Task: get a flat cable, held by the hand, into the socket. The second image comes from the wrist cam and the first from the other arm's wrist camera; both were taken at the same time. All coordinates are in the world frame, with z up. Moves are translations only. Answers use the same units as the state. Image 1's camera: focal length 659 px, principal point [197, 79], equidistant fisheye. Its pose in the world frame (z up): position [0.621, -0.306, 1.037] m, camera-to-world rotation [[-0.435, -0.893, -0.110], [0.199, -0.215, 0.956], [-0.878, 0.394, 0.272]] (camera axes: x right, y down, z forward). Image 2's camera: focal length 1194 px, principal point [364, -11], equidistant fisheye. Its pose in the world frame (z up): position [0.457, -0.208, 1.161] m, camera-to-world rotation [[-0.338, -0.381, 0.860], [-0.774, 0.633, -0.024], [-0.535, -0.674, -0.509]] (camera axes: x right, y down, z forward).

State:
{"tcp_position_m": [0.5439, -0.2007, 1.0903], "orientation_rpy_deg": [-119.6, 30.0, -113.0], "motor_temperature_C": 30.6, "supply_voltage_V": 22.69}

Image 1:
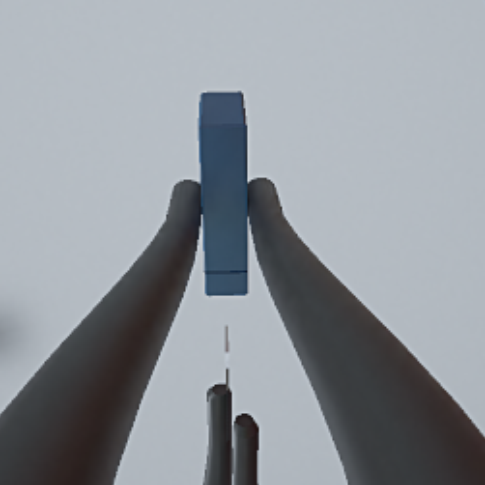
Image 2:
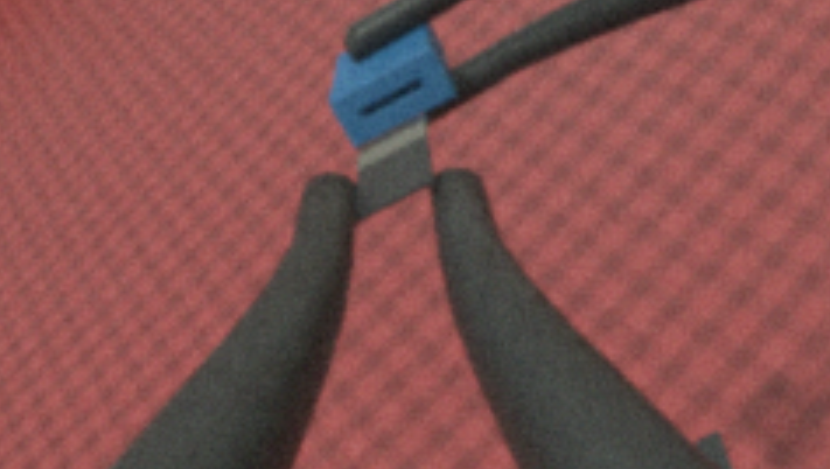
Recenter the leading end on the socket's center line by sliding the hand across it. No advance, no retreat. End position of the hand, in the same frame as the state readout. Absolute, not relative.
[0.5438, -0.2008, 1.0901]
